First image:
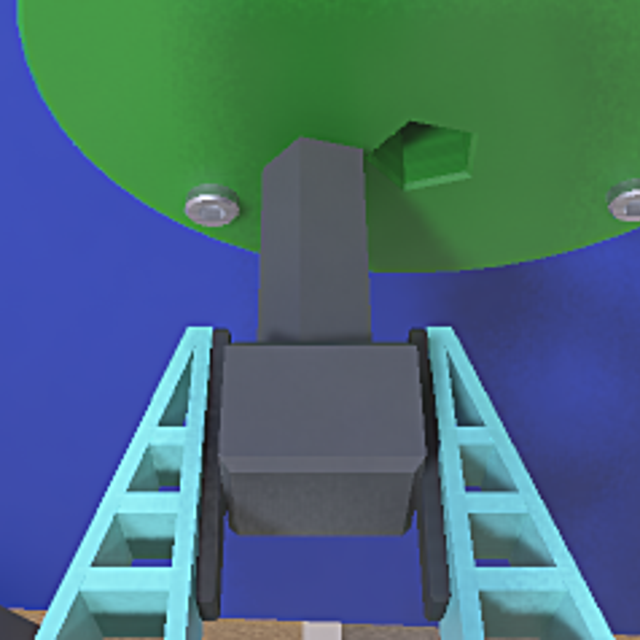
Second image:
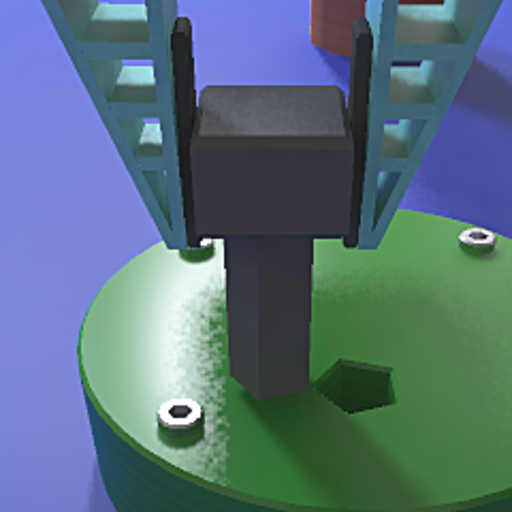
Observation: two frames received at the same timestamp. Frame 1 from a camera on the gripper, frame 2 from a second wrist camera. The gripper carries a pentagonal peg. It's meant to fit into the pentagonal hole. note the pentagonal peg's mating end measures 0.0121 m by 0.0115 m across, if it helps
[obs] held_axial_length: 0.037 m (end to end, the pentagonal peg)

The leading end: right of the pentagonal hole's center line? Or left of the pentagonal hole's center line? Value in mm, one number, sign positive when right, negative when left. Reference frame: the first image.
-13
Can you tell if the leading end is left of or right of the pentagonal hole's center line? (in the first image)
left
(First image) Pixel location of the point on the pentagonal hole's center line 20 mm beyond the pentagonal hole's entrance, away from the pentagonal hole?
(441, 313)
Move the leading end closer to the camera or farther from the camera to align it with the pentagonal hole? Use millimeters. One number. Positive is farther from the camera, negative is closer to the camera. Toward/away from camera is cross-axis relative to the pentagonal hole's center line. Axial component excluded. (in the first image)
1
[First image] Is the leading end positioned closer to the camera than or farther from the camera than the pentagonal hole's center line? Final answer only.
closer
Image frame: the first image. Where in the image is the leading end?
(317, 168)
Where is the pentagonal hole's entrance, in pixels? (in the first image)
(425, 157)
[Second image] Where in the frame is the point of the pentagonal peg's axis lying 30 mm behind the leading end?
(272, 171)
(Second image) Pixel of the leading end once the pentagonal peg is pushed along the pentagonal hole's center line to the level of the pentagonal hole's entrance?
(272, 384)
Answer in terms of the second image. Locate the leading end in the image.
(272, 375)
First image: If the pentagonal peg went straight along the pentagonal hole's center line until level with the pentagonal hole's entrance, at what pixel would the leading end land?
(317, 156)
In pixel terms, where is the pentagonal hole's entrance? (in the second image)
(358, 385)
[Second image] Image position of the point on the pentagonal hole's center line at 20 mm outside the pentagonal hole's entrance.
(369, 261)
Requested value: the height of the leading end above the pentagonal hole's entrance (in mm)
2 mm
